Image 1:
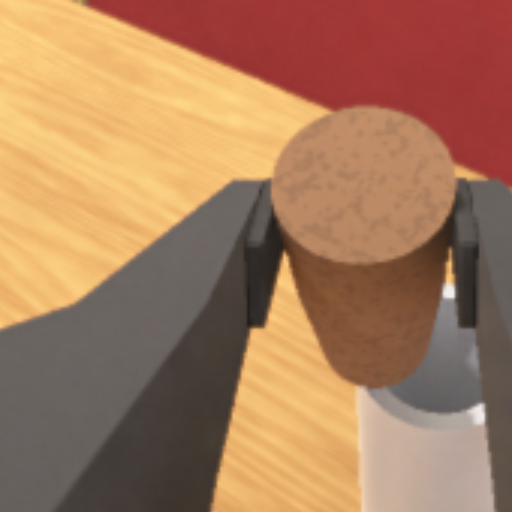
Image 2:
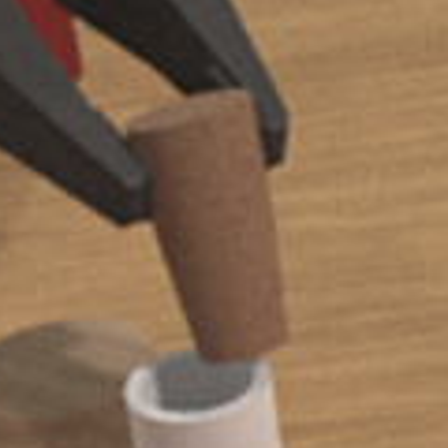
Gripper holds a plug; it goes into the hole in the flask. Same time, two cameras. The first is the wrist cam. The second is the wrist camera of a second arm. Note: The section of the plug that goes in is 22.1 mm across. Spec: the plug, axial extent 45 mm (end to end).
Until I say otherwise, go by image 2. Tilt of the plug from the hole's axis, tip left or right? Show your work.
Tip at [243, 346]
30 mm back along its center line: [206, 191]
If it were straight, that would be at [223, 199]
The difference has a component of 15.4 px left
At about 5.51 px/mm, that's 15.4 / 5.51 = 2.8 mm
Its tail end leans asin(2.8 / 30) = 5° that way, so its tip points right
Final answer: right
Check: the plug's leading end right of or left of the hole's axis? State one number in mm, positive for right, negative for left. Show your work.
Tip at [243, 346], hole at [197, 382]
Gap along the axis ≈ 3.5 mm
Pushed straight in, it lands at [245, 362]
Its miss has a component of 50.7 px right
Scale that way ≈ 5.23 px/mm
Offset = 50.7 / 5.23 = 9.7 mm
Final answer: 9.7
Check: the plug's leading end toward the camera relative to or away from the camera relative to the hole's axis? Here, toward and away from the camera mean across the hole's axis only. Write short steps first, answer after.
Image 2: tip at [243, 346], hole at [197, 382]
Image 1: tip at [375, 334], hole at [441, 351]
Let g be the gap along the axis, d the offset away from image 2's camera, and s the offset to the right in image 2
s ≈ 9.7 mm
In image 2 it looks 5.2 mm out along the axis: 0.87 g + 0.5 d - 0.01 s = 5.2
In image 1 it looks 2.1 mm out along the axis: 0.59 g - 0.73 d + 0.34 s = 2.1
Solving: g = 3.5 mm, d = 4.5 mm
Final answer: away
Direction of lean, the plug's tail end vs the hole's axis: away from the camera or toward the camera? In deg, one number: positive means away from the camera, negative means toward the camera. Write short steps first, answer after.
If it were straight, the plug would be seen about 61° from end-on
It's seen about 73° from end-on
Its tail end leans 73 - 61 = 12° away from the camera, so its tip points toward the camera
Final answer: 12
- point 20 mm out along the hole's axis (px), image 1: [444, 268]
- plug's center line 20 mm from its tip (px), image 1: [370, 274]
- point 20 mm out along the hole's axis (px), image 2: [182, 287]
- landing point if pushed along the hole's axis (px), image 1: [375, 348]
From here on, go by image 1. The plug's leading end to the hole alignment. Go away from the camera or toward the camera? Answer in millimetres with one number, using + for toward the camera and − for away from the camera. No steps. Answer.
0.5
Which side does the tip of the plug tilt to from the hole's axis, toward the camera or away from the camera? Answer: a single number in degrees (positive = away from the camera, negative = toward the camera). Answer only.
13
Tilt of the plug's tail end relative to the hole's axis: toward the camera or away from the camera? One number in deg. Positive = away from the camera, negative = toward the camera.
-13
